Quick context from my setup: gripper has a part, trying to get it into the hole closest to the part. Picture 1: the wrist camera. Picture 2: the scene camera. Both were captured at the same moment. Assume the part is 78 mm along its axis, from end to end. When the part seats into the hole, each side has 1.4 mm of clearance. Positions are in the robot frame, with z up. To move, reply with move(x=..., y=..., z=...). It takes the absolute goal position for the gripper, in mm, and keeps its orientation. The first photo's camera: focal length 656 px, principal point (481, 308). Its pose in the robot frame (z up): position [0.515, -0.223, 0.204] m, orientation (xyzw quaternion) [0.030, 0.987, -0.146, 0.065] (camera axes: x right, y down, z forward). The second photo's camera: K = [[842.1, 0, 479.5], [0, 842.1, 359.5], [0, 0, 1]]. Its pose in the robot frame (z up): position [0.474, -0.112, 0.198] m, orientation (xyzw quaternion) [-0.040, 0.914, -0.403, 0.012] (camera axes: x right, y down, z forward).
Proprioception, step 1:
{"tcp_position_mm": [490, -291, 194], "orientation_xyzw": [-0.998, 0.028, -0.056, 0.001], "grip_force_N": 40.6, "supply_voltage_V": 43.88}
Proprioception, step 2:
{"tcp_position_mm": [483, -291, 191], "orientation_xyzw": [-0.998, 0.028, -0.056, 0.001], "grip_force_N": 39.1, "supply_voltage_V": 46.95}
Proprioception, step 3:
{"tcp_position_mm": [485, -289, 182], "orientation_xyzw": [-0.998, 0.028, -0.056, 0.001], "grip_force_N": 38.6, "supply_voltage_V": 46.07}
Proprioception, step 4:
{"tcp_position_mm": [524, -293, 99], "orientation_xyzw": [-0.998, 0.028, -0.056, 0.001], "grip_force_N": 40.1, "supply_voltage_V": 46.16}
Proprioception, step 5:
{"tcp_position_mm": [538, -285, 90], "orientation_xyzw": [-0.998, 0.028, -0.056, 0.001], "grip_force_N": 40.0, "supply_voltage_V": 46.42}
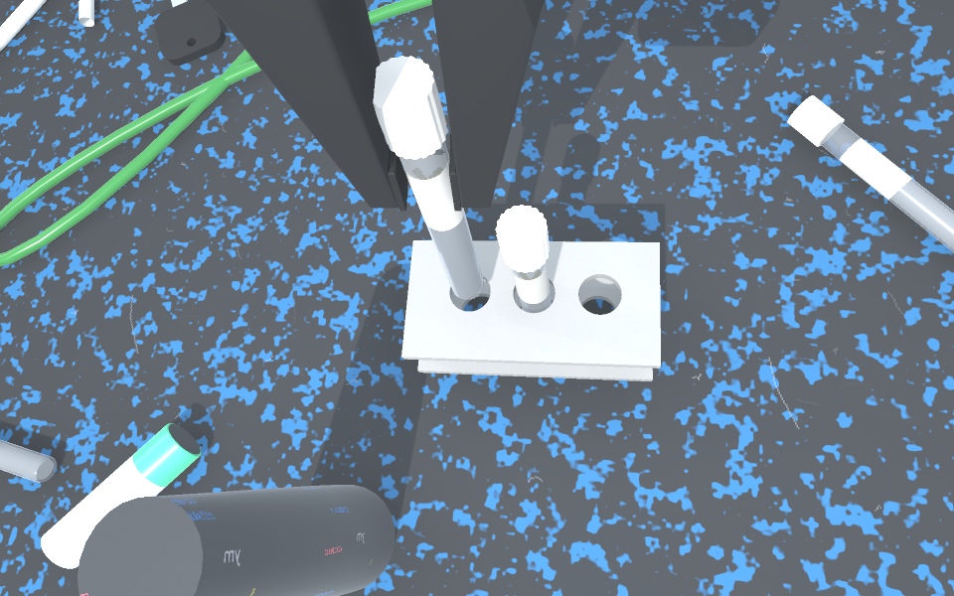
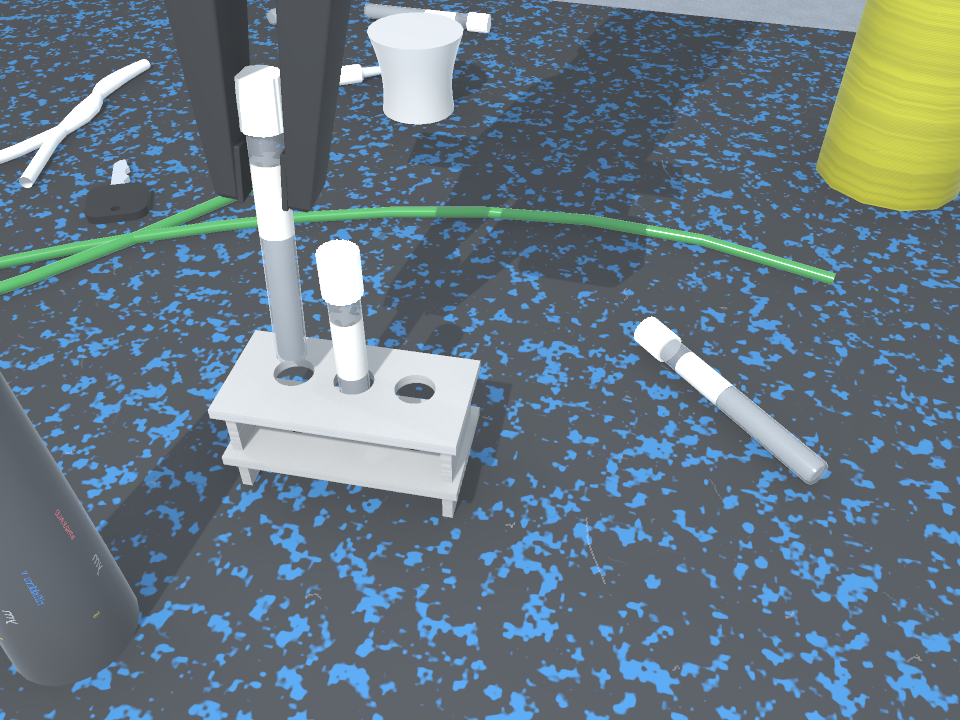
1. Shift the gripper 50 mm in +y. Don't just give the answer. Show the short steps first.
Now at [538, -285, 90]
Move by [0, 50, 0]
x: 538 + 0 = 538
y: -285 + 50 = -235
z: 90 + 0 = 90
=> move(x=538, y=-235, z=90)
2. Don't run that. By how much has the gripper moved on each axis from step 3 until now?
[53, 4, -92]
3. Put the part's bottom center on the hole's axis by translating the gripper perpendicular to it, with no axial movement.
move(x=539, y=-286, z=90)
